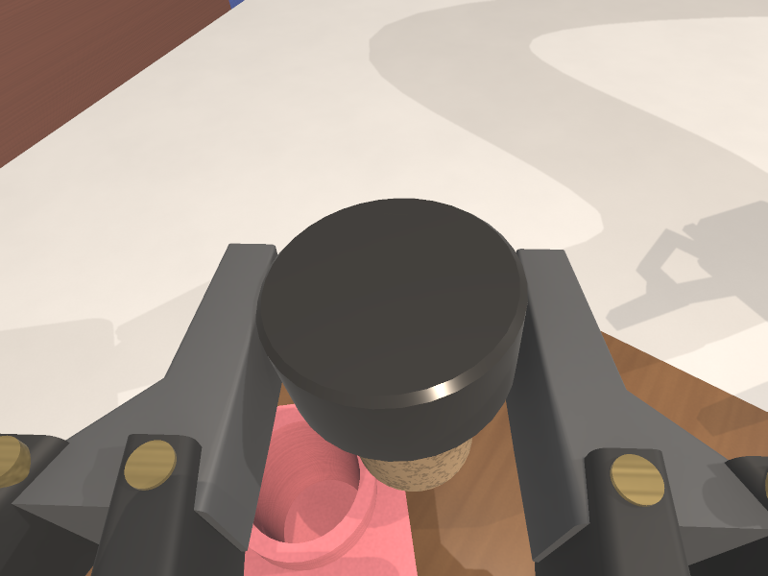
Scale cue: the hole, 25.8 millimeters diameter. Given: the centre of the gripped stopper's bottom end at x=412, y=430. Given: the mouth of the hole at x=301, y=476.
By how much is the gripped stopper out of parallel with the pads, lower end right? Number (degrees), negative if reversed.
7
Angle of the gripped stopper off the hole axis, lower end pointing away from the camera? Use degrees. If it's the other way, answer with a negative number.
-3
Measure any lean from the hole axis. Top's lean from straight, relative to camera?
3° away from the camera.
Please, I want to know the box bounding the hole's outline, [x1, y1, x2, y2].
[242, 420, 359, 543]
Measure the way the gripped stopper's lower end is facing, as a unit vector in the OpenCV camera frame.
[0.12, 0.66, 0.74]
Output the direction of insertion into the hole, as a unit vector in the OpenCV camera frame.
[0.04, 0.64, 0.76]
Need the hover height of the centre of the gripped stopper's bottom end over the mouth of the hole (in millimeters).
12.8 mm
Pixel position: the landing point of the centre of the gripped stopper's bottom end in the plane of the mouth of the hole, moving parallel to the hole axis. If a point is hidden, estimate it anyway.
x=412, y=452
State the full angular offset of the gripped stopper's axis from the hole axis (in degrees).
5°
